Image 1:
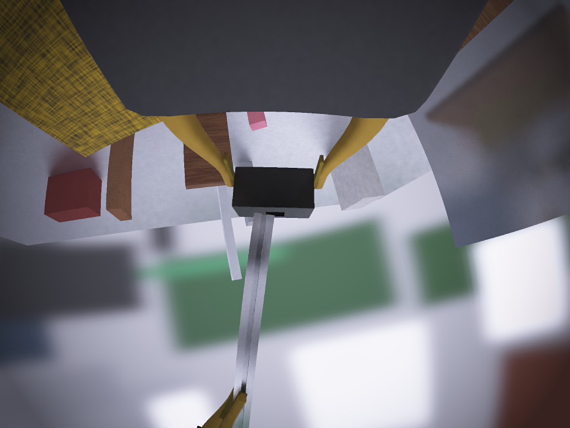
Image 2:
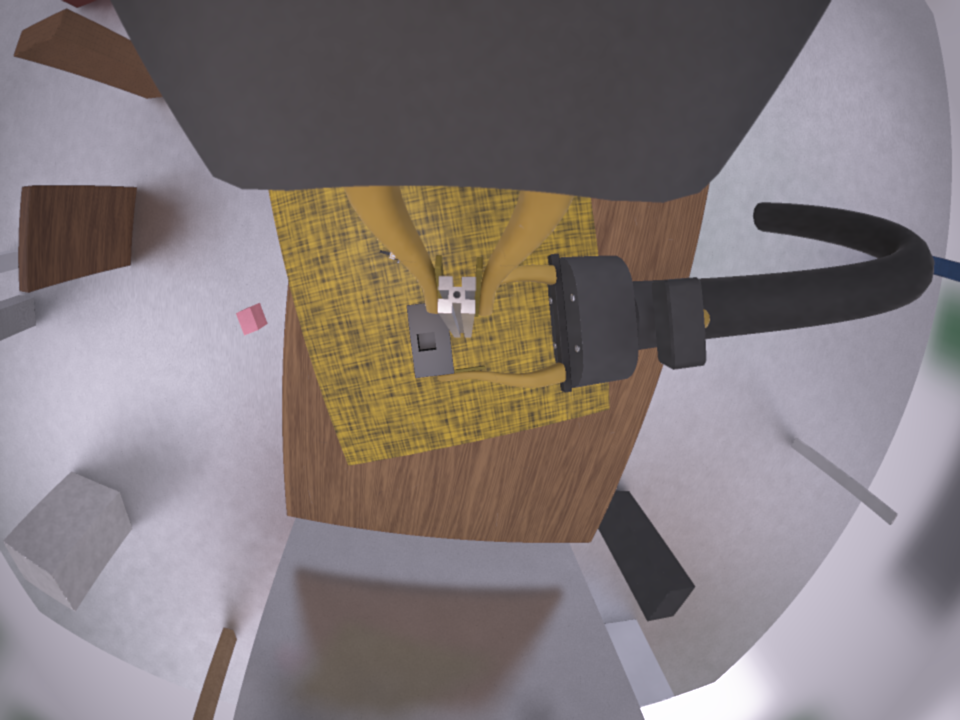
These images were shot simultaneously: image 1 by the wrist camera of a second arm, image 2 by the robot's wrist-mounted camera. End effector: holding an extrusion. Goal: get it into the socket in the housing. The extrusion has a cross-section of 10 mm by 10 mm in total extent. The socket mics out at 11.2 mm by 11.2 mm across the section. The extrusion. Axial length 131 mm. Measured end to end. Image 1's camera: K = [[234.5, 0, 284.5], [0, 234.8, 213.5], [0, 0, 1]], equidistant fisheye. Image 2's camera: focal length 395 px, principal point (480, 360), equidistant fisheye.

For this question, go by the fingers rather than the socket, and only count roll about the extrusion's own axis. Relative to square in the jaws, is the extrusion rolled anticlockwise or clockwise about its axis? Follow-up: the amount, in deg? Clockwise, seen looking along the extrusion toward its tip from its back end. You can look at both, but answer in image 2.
anticlockwise, 1°

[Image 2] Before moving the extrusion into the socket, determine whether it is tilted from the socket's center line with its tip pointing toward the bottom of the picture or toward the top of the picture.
down

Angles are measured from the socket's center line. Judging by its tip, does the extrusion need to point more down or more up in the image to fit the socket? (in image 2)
up

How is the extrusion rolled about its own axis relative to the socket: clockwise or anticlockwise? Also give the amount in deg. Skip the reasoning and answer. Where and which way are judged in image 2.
clockwise, 8°

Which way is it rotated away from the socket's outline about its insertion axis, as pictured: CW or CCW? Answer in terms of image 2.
CW

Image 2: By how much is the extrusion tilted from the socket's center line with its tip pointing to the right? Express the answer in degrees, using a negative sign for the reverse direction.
+4

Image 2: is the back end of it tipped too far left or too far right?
left

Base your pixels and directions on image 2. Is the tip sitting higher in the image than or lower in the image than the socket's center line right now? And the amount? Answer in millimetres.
higher, 7.8 mm

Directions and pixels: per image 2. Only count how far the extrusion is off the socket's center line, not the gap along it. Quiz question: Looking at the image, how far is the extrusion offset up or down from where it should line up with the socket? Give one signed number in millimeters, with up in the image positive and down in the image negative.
+7.8 mm
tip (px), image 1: (263, 215)
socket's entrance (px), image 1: (275, 214)
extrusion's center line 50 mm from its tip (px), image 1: (251, 313)
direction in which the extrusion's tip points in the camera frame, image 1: [0.12, -0.98, 0.18]
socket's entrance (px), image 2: (426, 341)
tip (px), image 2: (462, 329)
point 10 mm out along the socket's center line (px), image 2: (426, 342)
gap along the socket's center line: 6.4 mm
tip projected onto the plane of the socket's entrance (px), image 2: (462, 329)
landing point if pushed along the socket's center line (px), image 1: (264, 203)

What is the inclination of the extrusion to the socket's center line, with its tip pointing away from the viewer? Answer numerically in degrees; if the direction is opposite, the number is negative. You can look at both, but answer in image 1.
-4

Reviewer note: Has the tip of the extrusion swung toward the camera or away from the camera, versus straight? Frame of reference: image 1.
The tip has swung 4° toward the camera.
